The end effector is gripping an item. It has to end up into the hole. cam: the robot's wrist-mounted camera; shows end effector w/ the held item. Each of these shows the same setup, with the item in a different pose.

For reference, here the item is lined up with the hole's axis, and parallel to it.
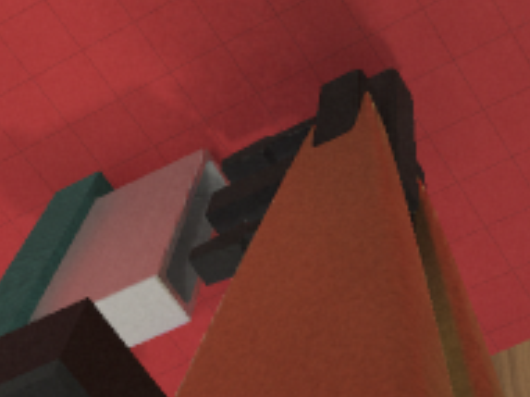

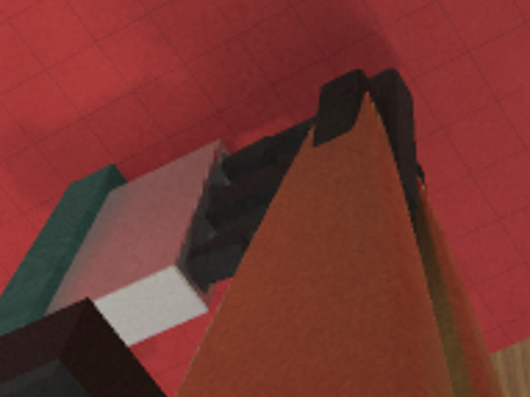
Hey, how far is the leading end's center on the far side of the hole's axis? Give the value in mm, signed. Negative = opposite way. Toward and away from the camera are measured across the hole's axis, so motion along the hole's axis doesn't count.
-0.4

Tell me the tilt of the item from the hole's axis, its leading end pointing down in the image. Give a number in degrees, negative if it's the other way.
0

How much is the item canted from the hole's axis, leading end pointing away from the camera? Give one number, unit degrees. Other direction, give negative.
0
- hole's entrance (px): (215, 215)

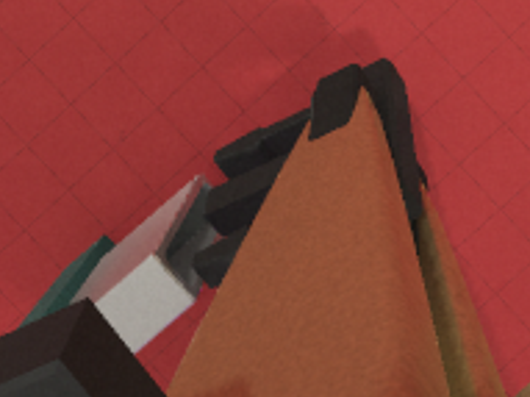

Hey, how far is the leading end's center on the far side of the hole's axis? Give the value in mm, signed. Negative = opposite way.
0.3

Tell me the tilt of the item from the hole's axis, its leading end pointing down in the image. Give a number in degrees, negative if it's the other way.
-15

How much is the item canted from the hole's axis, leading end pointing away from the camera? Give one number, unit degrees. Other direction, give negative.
6
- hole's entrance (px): (199, 228)

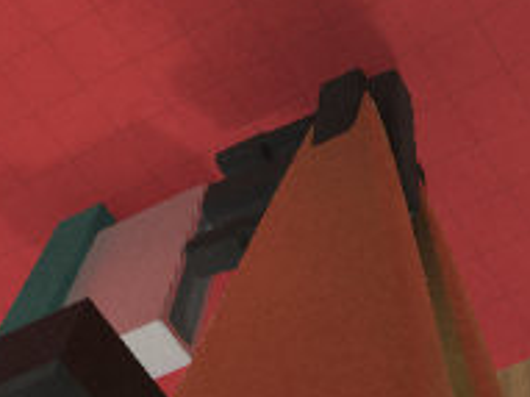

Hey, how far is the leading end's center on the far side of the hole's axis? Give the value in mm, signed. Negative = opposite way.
-6.3

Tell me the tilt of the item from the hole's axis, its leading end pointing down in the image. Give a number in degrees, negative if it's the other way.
-2

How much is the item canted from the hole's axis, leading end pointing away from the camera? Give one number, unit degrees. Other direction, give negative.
-2
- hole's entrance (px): (200, 262)

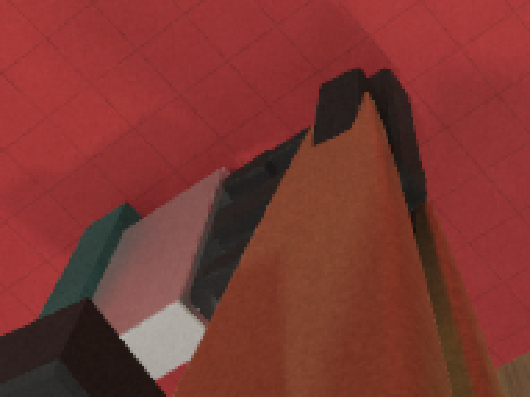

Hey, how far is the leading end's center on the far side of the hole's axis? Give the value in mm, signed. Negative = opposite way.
-1.8

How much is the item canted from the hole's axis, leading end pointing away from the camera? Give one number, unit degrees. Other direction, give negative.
-6
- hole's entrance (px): (222, 244)

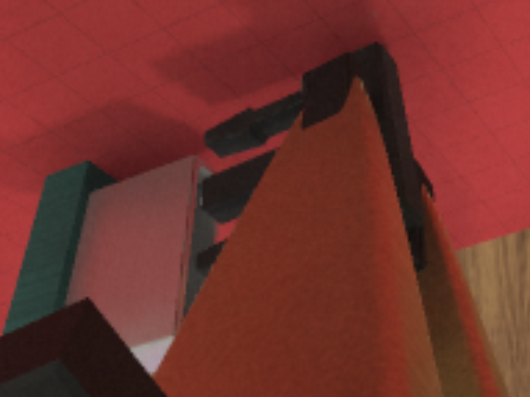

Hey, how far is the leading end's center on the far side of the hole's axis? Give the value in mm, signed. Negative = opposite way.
-7.8

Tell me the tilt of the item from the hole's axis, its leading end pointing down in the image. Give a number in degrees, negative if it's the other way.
3

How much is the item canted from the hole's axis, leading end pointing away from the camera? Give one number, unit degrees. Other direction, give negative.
-2
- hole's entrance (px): (202, 248)
